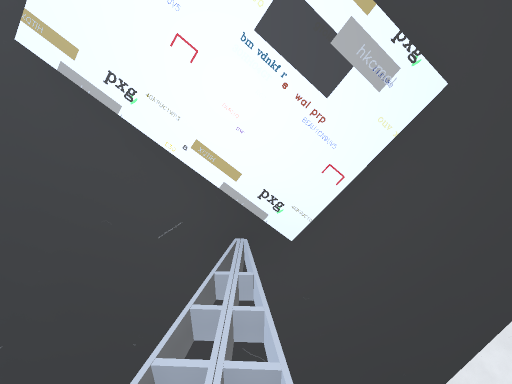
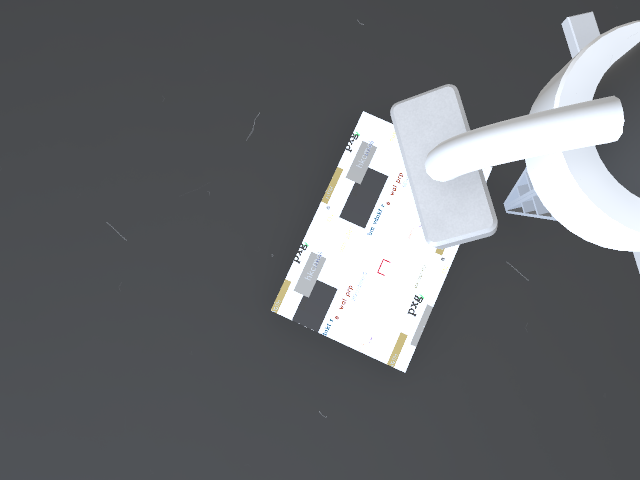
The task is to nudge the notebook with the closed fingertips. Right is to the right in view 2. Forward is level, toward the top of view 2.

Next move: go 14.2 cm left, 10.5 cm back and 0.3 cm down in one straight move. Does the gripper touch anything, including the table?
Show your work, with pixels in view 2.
Path of the gripper's tip: (513, 206) to (277, 384)
Height above the table: 0.5 cm to 0.2 cm
After 3.1 cm, a finger hits the notebook at (465, 230).
Answer: Yes
